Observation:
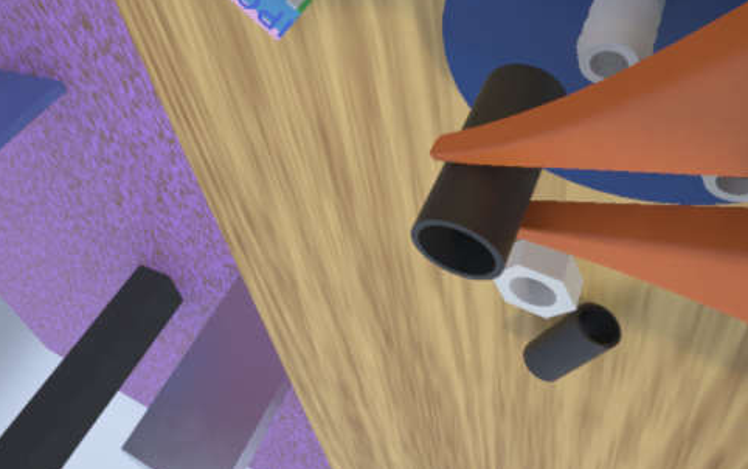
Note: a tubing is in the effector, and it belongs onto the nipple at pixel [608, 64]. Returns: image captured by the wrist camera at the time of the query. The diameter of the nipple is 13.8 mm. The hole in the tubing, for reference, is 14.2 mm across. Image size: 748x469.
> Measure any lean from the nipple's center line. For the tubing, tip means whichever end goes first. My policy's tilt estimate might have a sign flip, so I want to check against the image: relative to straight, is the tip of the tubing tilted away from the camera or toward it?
The tip is tilted toward the camera.
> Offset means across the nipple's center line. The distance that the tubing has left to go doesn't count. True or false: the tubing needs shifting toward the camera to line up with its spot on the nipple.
True
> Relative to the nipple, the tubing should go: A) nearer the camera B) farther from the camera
A
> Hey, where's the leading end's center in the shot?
[524, 93]
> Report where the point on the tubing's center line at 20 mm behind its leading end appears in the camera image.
[495, 160]
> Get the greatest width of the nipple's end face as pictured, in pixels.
61
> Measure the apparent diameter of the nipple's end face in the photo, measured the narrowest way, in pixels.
43
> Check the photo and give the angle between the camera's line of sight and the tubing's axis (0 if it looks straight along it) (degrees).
45
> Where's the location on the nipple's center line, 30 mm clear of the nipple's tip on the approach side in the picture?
[576, 166]
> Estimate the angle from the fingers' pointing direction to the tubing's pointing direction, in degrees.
90
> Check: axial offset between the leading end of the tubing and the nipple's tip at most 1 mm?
No
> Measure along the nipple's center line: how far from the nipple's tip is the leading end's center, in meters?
0.0049 m
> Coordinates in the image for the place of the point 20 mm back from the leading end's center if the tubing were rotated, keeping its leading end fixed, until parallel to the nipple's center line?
[498, 155]
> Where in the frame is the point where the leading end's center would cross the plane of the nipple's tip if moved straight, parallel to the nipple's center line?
[530, 79]
